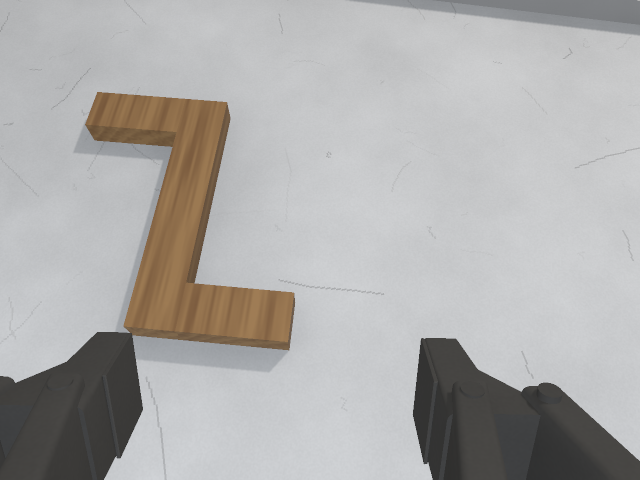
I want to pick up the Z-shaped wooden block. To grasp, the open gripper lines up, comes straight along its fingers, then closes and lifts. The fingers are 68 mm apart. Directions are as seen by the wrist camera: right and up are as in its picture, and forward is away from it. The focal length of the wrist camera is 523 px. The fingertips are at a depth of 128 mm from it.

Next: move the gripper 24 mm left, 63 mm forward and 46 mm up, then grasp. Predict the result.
It's held firmly, and lifts cleanly.

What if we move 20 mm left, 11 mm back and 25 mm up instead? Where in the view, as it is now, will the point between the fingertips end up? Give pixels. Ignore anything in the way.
(184, 275)

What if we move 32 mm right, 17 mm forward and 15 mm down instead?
(396, 412)
